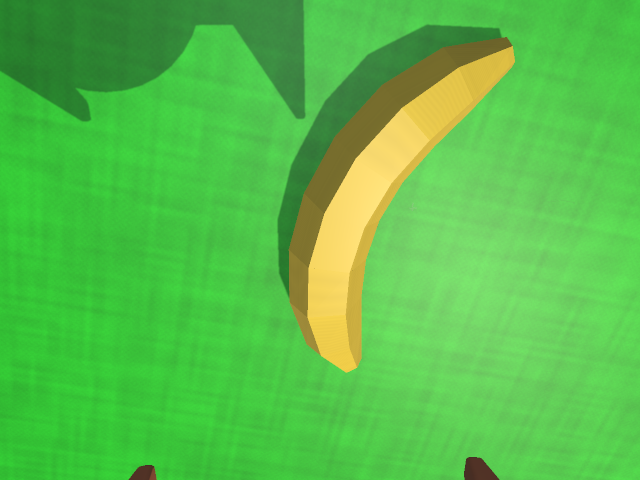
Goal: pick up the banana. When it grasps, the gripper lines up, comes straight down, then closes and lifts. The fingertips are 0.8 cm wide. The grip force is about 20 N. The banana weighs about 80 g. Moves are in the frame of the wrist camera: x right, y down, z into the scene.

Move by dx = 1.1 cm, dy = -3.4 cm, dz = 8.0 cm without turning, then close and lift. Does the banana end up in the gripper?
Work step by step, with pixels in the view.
Open fingertips: [246, 299] and [437, 295]
Their height above the table: 3.0 cm
Way in: clear.
Between the pads: nothing. They close 0.3 cm short of it.
Answer: No.
